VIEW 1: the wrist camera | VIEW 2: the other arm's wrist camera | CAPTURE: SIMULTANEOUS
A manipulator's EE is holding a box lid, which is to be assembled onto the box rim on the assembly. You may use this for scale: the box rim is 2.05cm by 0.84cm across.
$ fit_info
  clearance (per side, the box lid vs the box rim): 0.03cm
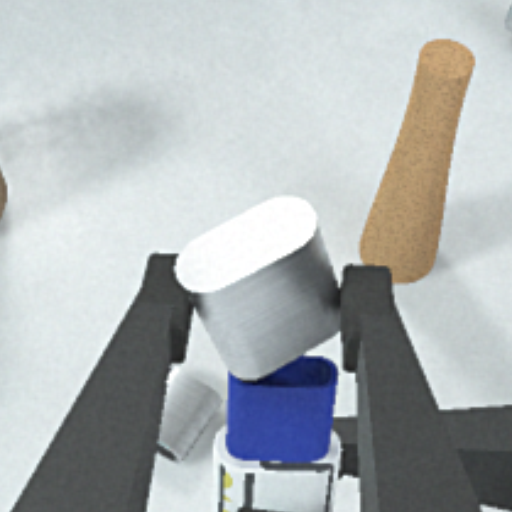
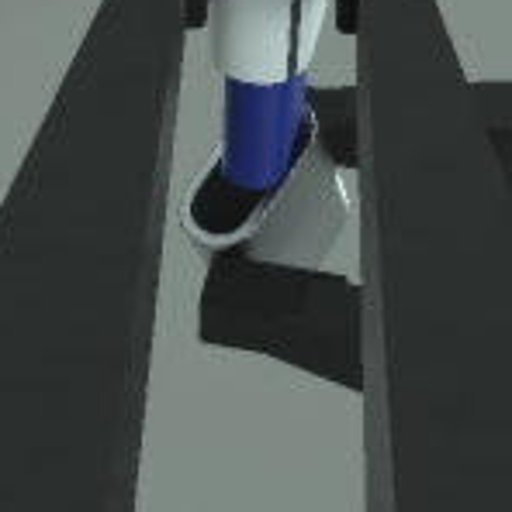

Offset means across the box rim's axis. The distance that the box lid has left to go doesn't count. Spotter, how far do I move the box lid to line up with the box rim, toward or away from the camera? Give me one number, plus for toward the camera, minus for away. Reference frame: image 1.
+2 mm
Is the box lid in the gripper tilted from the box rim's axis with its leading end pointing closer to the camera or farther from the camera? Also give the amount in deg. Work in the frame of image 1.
13° farther
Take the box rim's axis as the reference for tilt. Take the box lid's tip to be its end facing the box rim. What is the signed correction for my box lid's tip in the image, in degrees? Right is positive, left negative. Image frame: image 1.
-17°
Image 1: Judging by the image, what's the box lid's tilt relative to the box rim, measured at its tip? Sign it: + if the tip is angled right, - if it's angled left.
17°
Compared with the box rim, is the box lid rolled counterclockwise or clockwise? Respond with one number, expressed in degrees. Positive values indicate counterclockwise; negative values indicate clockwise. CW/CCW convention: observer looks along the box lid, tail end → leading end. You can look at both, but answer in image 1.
23
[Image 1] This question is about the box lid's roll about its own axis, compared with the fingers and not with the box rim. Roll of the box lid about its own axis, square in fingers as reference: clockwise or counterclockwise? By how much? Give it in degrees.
27° counterclockwise
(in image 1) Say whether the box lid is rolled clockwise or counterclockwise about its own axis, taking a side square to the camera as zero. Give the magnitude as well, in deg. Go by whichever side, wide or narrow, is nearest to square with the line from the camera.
5° counterclockwise
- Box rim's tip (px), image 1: (283, 370)
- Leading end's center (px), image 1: (285, 333)
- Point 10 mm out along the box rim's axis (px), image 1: (287, 330)
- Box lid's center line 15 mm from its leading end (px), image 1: (263, 284)
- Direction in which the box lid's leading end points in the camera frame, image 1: [0.21, 0.71, 0.67]
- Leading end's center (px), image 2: (248, 166)
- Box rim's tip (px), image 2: (264, 131)
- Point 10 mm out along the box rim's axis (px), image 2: (261, 182)
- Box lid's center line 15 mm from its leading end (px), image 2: (271, 214)
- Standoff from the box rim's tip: 7 mm
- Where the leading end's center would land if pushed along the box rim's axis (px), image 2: (250, 127)
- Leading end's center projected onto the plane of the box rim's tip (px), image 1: (283, 362)
